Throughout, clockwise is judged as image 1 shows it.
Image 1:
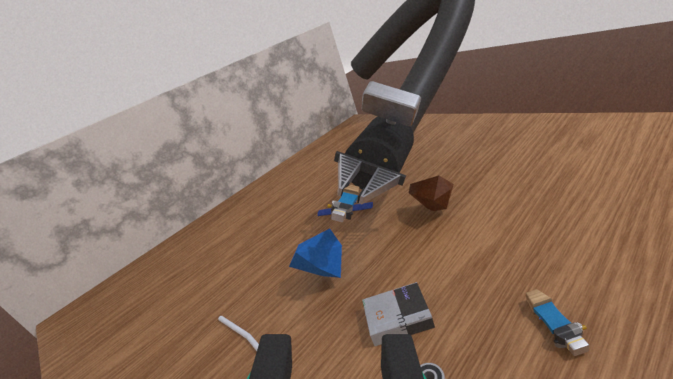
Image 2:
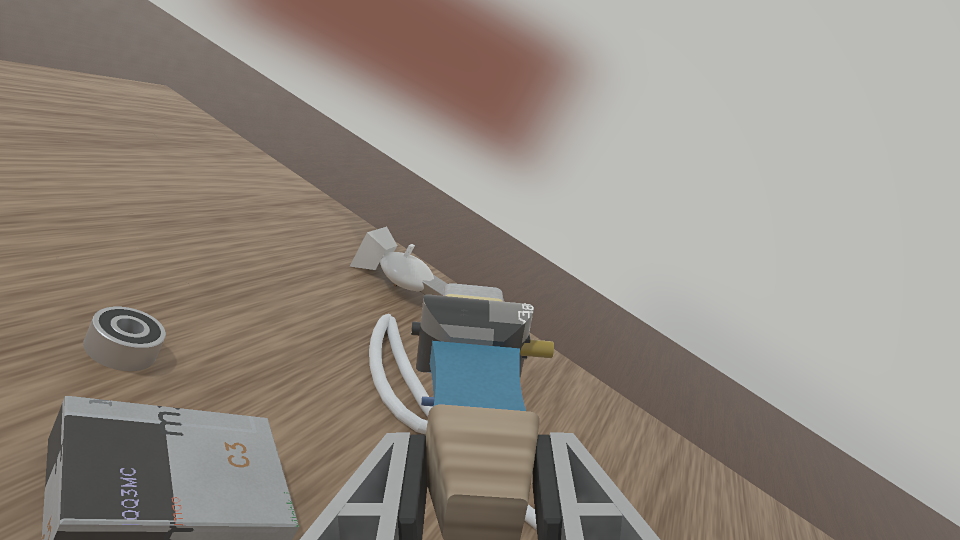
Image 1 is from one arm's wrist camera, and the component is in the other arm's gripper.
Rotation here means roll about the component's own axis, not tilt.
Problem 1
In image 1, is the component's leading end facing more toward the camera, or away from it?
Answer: toward

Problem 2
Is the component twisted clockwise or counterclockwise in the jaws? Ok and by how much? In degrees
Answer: counterclockwise, 8°

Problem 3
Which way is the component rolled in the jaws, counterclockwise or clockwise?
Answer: counterclockwise
